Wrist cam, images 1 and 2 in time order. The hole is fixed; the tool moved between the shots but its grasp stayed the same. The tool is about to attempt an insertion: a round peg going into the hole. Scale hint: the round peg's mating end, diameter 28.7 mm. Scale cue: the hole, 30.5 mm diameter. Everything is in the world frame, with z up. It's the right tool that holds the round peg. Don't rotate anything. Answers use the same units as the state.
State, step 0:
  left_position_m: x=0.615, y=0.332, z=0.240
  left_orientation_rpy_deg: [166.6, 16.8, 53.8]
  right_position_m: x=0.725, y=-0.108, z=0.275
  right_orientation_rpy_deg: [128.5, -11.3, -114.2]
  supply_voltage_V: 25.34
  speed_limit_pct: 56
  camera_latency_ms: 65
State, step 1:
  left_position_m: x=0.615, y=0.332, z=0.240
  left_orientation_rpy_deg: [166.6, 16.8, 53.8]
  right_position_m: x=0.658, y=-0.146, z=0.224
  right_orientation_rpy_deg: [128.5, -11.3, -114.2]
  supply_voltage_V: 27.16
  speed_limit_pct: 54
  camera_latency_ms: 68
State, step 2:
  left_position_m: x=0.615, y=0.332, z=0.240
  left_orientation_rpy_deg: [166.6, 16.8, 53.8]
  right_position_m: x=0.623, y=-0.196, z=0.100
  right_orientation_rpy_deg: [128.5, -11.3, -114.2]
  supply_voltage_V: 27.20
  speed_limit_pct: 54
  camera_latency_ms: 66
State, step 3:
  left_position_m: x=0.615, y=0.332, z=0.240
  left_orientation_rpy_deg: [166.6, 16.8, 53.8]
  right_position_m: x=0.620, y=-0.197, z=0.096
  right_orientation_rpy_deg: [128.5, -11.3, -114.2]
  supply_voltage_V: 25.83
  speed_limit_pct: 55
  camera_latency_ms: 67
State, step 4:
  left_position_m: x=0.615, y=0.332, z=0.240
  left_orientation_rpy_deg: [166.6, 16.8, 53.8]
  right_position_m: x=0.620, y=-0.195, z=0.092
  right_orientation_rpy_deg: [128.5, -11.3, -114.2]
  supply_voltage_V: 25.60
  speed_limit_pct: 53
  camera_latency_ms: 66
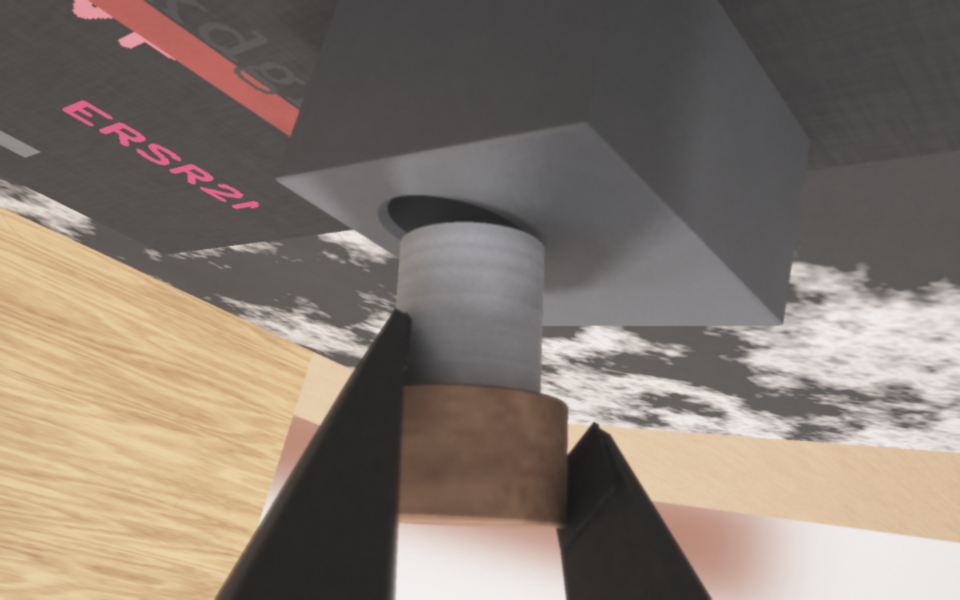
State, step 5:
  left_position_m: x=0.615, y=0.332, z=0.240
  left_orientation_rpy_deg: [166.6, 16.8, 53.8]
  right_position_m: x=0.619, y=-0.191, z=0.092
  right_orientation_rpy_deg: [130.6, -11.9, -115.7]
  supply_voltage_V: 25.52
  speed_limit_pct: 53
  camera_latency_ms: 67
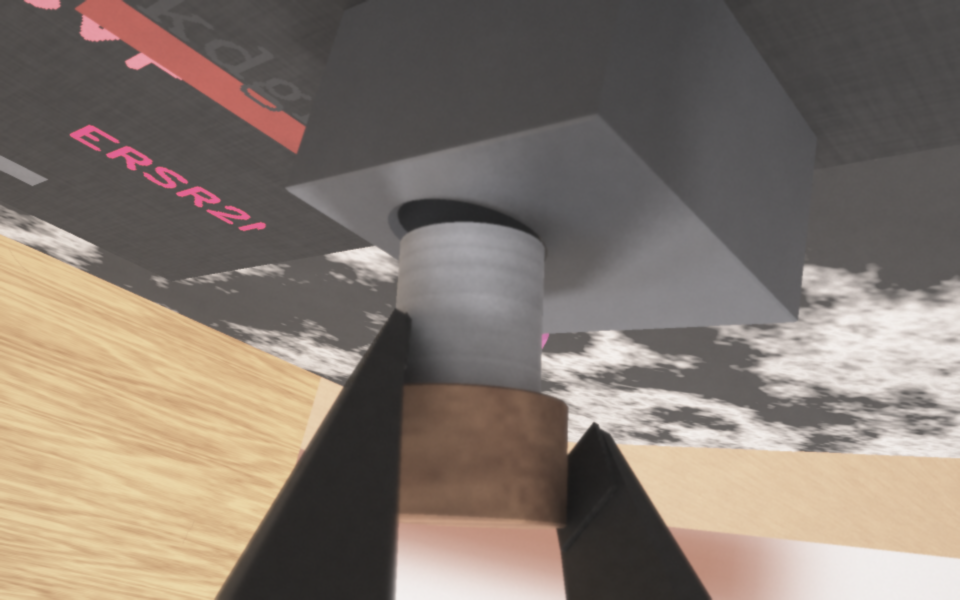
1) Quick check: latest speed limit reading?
53%
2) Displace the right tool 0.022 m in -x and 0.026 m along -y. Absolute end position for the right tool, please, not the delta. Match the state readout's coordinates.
x=0.597, y=-0.217, z=0.092
